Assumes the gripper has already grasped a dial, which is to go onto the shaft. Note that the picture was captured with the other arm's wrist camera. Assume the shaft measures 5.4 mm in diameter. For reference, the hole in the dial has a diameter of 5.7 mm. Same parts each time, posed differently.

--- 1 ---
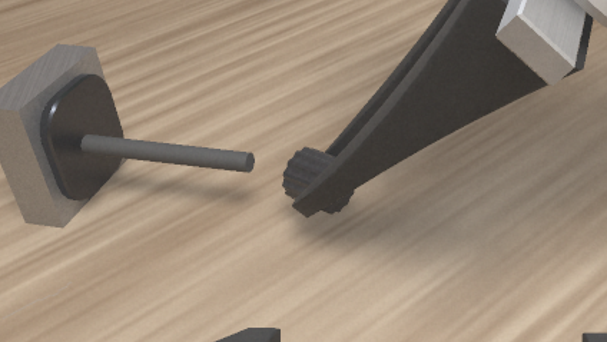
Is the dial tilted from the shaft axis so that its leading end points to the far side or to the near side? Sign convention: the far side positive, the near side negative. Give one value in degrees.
16
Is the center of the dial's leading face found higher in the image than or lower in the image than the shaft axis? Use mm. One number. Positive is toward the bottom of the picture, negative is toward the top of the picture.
1.1
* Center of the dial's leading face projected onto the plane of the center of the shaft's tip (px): [256, 167]

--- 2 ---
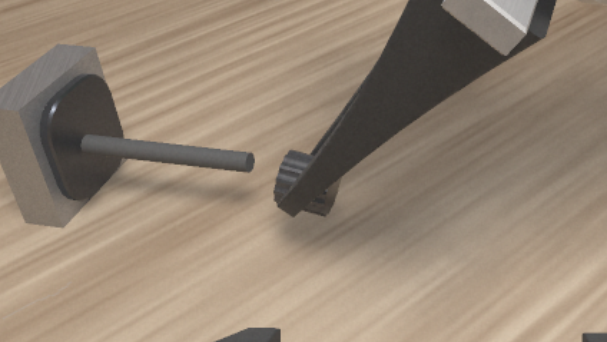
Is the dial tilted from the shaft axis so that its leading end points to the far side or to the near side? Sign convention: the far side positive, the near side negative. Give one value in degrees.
-8
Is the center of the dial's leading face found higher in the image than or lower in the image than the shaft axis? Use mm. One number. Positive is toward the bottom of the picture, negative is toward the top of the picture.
2.5
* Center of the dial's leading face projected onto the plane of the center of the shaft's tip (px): [243, 171]

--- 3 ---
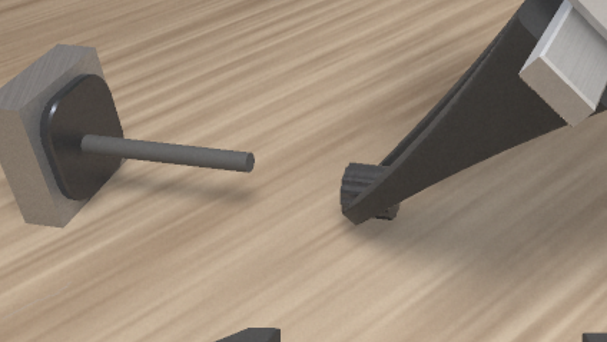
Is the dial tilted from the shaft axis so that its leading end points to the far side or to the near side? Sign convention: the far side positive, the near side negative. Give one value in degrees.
0
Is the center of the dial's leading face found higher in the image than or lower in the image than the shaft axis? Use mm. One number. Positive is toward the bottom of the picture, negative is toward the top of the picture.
3.8
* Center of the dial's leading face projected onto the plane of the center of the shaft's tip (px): [265, 178]

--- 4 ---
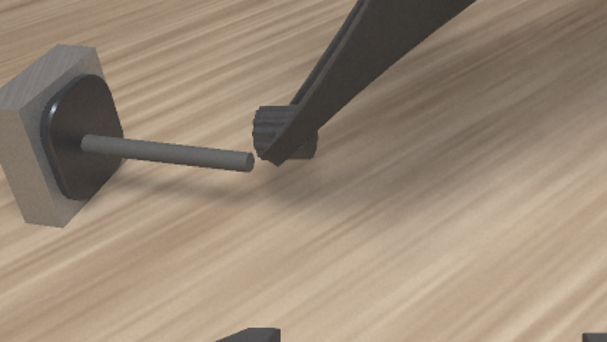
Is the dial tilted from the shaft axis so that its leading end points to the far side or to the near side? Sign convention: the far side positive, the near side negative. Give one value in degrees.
-3
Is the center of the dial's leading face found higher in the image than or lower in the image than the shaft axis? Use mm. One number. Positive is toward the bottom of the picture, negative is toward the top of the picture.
-8.2
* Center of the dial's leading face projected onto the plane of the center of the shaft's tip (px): [258, 132]

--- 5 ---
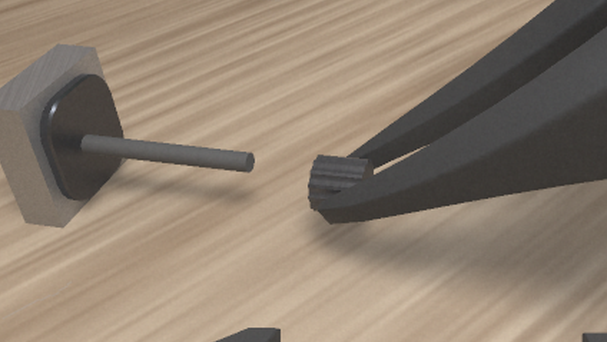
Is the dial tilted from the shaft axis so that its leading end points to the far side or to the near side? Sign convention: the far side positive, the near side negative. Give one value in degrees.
-3
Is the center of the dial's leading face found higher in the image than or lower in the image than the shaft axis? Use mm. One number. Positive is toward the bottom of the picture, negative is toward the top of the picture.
3.1
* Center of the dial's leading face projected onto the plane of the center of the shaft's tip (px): [241, 173]

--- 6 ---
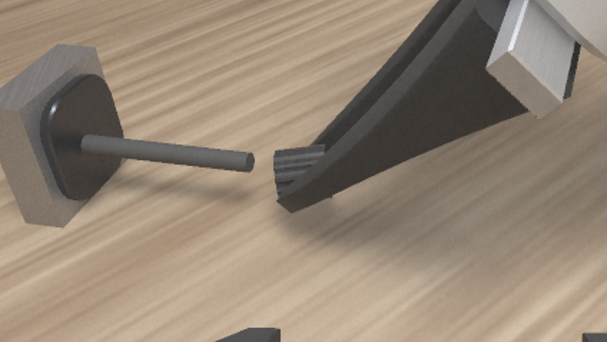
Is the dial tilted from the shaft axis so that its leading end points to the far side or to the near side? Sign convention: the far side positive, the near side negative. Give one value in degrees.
-13
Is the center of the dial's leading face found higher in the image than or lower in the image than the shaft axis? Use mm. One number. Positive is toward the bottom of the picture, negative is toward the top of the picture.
2.9
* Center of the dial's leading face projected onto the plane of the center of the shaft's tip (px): [252, 173]

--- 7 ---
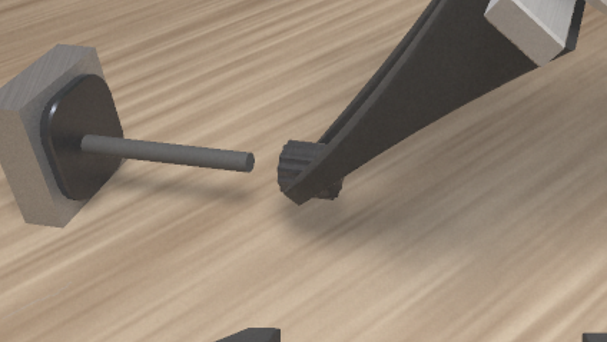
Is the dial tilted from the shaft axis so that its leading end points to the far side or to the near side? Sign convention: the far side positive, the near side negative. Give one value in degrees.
0
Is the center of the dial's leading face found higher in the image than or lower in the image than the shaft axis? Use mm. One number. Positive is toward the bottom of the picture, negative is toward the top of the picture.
0.0
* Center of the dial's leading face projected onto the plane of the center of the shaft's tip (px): [250, 162]

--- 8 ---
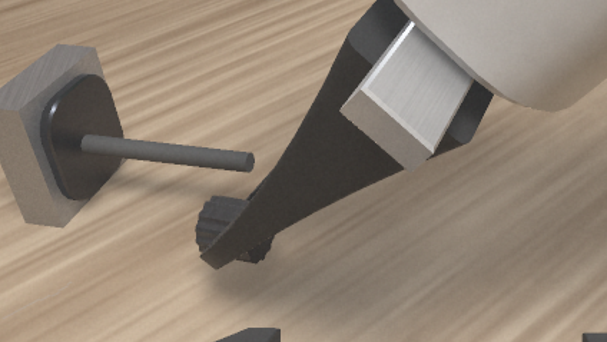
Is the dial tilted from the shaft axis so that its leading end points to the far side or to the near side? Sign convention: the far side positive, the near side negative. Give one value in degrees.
3
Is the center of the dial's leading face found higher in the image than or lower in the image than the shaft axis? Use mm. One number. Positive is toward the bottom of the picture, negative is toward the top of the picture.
16.5
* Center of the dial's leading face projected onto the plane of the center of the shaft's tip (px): [209, 224]
